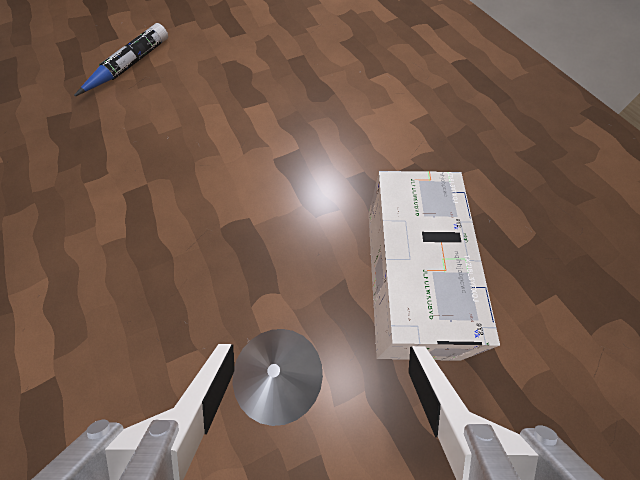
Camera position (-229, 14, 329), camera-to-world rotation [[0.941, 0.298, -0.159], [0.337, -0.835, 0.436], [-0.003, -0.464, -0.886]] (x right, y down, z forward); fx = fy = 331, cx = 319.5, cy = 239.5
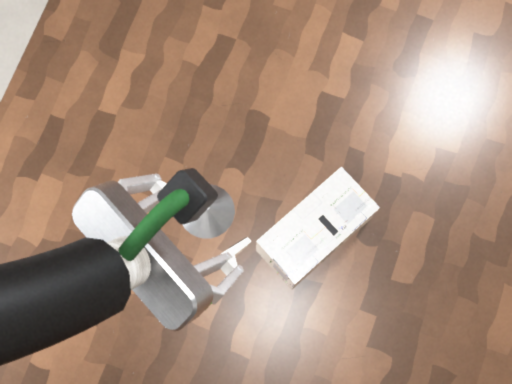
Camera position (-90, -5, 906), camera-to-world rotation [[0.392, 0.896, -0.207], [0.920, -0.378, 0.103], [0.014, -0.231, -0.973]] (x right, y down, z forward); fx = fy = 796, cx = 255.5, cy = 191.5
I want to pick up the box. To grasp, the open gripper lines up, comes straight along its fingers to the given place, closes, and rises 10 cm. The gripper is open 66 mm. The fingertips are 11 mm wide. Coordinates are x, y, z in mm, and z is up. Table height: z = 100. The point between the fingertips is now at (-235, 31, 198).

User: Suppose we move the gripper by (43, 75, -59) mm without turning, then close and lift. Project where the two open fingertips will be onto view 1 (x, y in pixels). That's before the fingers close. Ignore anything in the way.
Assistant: (374, 275) and (482, 277)

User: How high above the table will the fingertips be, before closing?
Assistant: 39 mm

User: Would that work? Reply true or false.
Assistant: true

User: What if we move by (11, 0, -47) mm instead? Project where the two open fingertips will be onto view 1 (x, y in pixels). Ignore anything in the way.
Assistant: (276, 379) and (409, 381)

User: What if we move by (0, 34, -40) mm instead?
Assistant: (280, 305) and (405, 306)

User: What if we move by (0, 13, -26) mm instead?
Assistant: (259, 338) and (402, 340)

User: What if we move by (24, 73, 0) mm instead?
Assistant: (351, 218) and (494, 220)

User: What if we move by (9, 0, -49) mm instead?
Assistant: (272, 378) and (403, 379)

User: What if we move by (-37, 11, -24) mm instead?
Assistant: (186, 315) and (325, 316)
